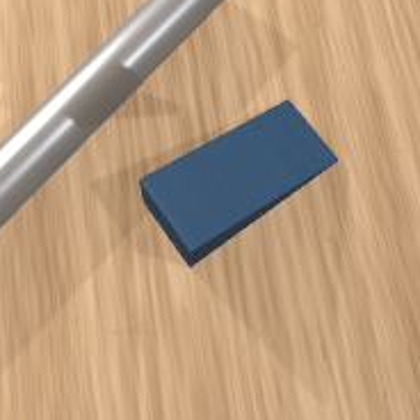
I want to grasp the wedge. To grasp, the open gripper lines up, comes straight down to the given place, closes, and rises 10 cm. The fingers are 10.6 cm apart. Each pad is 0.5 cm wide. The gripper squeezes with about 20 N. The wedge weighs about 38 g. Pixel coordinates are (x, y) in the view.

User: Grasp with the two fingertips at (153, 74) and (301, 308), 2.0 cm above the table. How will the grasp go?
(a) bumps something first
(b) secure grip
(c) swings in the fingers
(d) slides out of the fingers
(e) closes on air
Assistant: b
